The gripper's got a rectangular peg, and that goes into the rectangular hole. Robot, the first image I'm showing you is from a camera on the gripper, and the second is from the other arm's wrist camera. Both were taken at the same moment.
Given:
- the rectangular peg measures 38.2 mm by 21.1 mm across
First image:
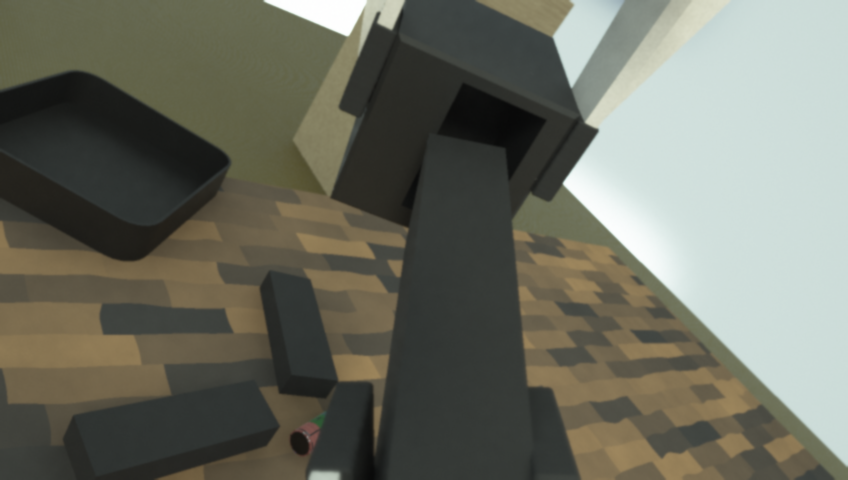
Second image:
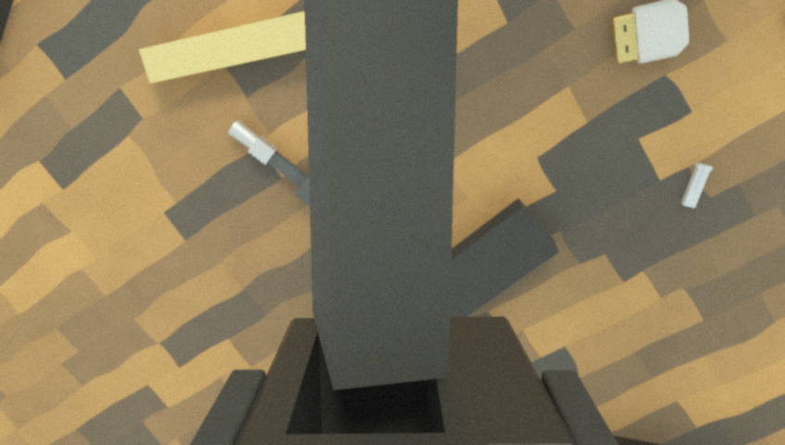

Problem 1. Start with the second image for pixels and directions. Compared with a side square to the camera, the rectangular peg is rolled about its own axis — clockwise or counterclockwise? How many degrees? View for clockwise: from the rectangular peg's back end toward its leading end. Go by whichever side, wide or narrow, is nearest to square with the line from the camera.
counterclockwise, 11°
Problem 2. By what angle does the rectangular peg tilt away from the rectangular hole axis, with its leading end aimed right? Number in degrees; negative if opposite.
-1
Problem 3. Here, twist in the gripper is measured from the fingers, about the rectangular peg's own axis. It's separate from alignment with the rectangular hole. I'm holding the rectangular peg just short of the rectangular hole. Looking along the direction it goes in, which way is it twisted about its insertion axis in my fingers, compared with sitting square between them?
Clockwise
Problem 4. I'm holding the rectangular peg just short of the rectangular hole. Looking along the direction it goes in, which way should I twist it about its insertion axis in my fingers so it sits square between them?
Counterclockwise
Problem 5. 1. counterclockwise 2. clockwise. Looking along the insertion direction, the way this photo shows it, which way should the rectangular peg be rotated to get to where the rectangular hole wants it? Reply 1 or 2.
2
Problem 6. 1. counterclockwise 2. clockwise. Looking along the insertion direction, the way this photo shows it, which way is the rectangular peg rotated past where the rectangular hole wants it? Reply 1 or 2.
1
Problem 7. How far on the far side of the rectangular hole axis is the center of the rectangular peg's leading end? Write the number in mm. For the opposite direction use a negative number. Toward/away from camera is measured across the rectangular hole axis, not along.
11.7
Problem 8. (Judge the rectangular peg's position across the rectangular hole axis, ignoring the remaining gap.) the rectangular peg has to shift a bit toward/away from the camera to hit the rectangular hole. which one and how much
toward, 11.7 mm
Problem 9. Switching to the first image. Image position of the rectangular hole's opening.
(470, 164)
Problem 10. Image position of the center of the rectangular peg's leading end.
(452, 198)
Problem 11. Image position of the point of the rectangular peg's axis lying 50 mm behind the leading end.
(446, 318)
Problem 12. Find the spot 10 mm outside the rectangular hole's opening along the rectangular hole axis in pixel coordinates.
(470, 183)
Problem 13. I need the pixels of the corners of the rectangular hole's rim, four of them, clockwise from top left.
(462, 82), (547, 119), (476, 234), (400, 205)
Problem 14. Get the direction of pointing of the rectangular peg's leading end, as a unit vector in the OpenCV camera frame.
[0.06, -0.59, 0.80]
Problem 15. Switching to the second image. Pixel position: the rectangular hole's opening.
(369, 370)
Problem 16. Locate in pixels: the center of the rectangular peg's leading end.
(371, 340)
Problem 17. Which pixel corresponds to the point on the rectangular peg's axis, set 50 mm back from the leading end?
(370, 96)
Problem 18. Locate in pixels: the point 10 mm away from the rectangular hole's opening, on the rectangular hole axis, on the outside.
(369, 321)
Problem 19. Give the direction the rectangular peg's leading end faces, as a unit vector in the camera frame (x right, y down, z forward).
[0.00, 0.98, 0.21]
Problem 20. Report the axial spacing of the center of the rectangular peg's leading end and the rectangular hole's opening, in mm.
1.0 mm
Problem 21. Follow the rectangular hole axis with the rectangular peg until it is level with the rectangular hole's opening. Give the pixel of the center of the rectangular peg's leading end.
(371, 345)
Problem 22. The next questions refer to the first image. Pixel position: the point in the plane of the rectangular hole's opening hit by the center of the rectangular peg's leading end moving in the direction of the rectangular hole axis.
(452, 196)
